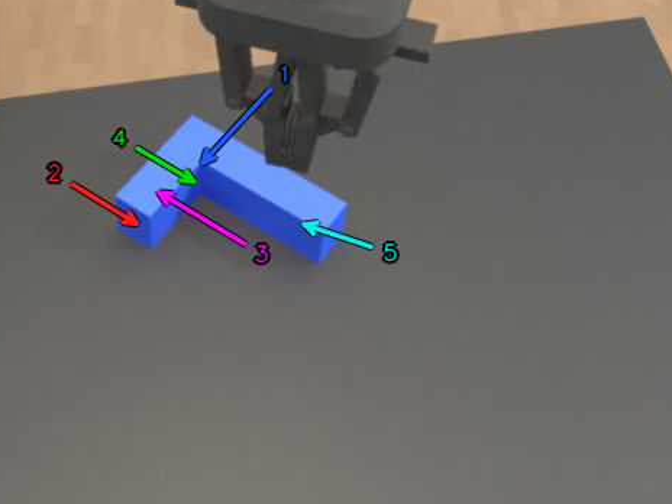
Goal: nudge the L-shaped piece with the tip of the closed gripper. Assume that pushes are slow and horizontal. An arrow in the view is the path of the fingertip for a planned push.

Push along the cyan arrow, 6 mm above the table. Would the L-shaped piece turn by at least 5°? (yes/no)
no

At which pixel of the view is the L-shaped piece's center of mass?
[225, 190]

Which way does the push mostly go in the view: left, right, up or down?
left

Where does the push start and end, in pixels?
From [371, 246] to [304, 224]
